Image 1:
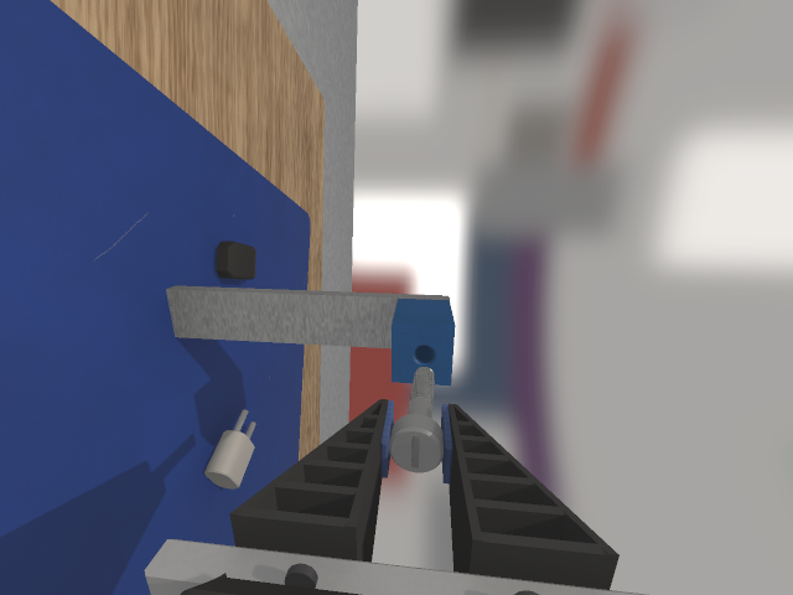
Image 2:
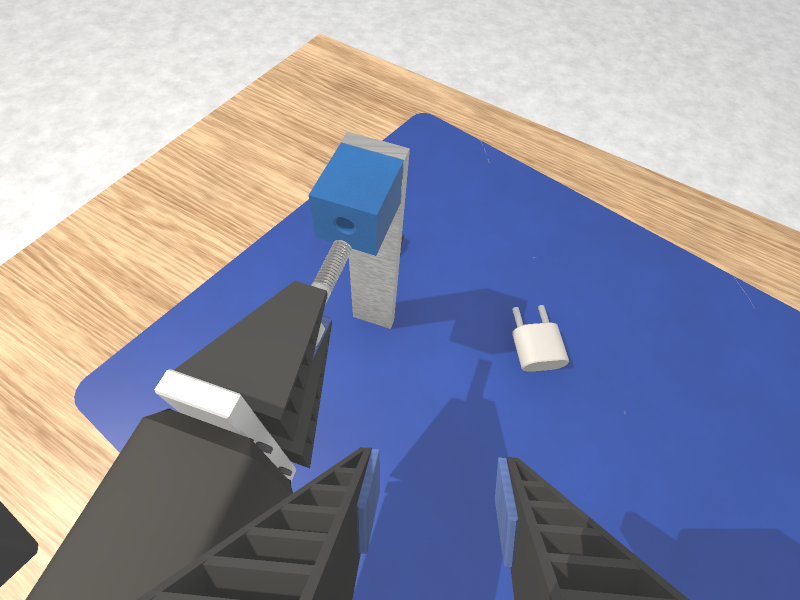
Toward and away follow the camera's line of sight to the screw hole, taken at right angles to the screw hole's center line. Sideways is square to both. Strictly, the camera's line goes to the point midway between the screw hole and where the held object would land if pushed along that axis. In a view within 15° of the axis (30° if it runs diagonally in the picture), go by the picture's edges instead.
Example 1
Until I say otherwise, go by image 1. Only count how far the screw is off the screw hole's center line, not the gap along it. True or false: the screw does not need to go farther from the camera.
True
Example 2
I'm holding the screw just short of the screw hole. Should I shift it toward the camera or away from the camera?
I should shift it toward the camera.
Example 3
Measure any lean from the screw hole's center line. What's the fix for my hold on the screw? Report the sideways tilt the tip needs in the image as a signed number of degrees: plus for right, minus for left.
-3°
